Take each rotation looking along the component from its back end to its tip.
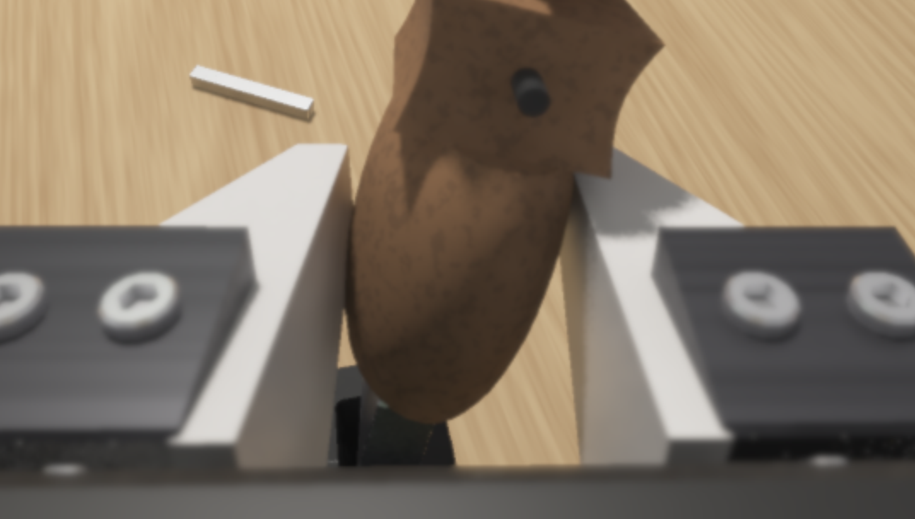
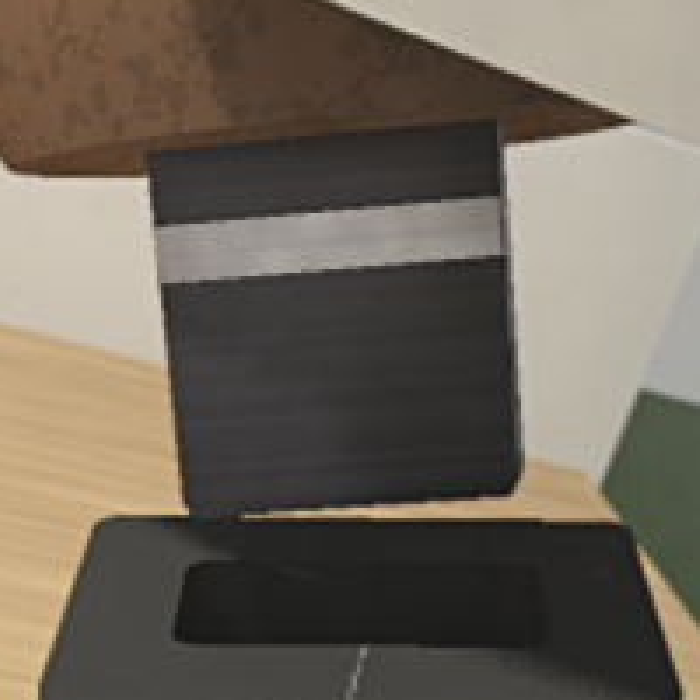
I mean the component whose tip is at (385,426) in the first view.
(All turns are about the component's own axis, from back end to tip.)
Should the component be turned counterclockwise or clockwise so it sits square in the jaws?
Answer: Clockwise
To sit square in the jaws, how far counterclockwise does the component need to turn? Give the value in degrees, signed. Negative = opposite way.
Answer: -4
